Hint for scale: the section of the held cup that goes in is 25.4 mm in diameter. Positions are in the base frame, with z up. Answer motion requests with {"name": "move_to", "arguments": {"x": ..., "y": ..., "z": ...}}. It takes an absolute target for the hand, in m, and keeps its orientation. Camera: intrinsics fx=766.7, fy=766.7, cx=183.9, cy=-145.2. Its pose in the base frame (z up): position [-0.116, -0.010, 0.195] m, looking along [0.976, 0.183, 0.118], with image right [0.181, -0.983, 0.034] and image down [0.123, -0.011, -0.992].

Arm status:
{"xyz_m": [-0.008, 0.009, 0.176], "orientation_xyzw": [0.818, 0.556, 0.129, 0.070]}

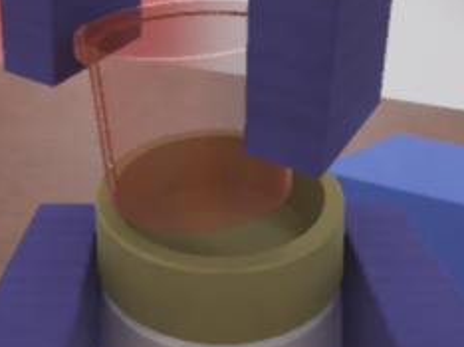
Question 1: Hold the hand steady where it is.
{"name": "move_to", "arguments": {"x": -0.008, "y": 0.009, "z": 0.176}}

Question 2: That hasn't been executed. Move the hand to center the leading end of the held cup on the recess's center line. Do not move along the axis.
{"name": "move_to", "arguments": {"x": -0.004, "y": 0.007, "z": 0.177}}
